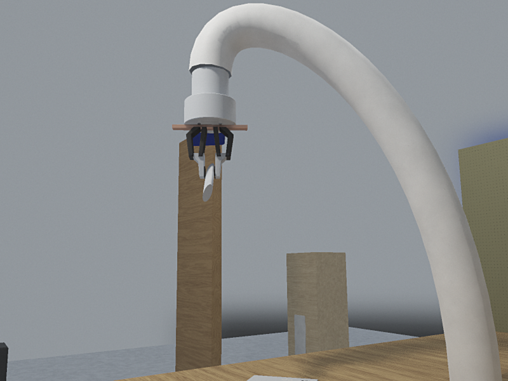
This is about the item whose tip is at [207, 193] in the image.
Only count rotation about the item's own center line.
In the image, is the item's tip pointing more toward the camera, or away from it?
Toward
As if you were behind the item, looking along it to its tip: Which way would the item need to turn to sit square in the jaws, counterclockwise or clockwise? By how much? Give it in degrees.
Clockwise, 20°
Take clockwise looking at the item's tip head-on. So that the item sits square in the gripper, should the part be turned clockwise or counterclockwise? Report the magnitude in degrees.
Counterclockwise, 20°
